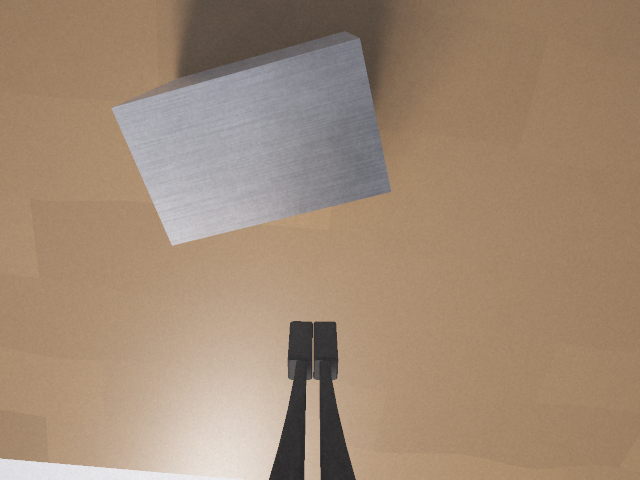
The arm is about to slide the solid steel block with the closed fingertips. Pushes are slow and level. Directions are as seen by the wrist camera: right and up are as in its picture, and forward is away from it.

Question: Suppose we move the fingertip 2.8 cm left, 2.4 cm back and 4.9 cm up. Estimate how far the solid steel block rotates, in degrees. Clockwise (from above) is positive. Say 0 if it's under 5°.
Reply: 30

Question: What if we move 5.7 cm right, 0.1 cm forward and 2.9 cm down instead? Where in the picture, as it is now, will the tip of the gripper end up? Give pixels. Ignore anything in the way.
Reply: (495, 423)

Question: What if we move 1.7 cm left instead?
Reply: (257, 331)

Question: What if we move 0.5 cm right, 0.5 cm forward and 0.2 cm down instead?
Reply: (328, 333)

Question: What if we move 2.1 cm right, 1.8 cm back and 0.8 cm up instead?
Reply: (390, 314)

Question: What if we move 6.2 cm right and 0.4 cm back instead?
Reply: (520, 333)
